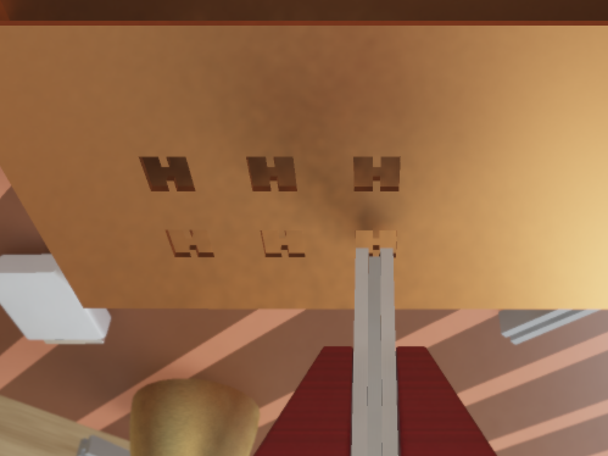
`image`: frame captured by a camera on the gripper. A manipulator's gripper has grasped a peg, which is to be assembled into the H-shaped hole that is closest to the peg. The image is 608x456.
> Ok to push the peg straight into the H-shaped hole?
Yes. It's lined up and straight, so guide it straight in.

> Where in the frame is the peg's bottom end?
[374, 260]

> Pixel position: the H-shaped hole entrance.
[376, 244]

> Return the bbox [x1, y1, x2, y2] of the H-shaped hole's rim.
[355, 230, 397, 257]

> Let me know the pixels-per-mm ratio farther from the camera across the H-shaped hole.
2.8

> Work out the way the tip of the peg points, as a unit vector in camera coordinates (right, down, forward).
[0.00, -0.80, 0.60]

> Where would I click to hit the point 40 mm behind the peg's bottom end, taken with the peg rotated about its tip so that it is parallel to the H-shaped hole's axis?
[374, 412]

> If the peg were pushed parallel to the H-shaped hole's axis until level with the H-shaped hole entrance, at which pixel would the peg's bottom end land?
[374, 244]
